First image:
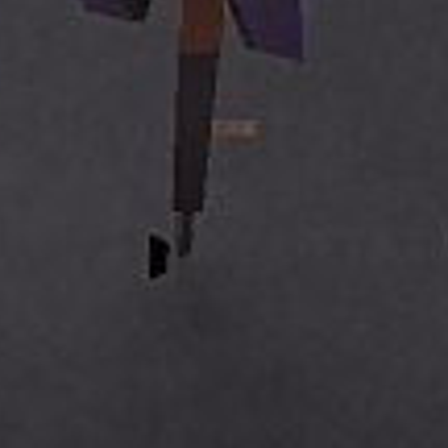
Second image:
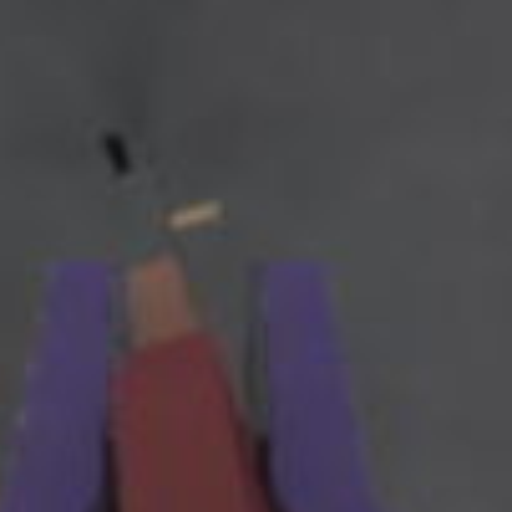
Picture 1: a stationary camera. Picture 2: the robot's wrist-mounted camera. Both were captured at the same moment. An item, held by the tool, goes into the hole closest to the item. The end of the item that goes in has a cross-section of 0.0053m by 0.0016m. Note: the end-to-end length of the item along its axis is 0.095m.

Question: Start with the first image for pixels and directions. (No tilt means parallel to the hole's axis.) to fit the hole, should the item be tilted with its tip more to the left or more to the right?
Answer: right
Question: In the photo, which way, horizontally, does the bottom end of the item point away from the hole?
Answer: Left
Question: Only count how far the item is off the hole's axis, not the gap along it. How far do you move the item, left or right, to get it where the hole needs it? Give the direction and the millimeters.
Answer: 2.9 mm left
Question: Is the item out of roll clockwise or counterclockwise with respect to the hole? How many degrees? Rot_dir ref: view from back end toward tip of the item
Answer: 3° counterclockwise
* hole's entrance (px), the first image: [158, 256]
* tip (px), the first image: [184, 240]
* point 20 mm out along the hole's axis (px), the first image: [151, 156]
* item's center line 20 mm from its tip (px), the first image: [190, 139]
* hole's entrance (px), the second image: [118, 156]
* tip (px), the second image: [143, 161]
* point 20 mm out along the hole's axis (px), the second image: [113, 218]
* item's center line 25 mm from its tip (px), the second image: [156, 239]
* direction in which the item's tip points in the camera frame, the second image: [-0.07, -0.25, 0.97]
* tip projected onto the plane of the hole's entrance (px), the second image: [144, 151]
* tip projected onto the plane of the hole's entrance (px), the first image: [185, 258]
